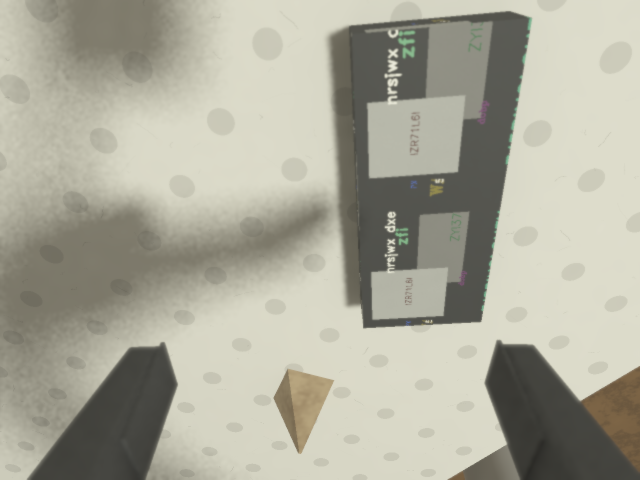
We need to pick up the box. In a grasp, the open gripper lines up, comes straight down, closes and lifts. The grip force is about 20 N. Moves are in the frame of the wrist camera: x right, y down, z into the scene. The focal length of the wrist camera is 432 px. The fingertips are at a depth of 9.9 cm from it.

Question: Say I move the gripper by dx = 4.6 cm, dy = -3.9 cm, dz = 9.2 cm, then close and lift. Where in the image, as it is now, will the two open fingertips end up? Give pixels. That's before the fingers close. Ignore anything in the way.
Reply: (346, 215) and (512, 213)

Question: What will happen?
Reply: It's held firmly, and lifts cleanly.
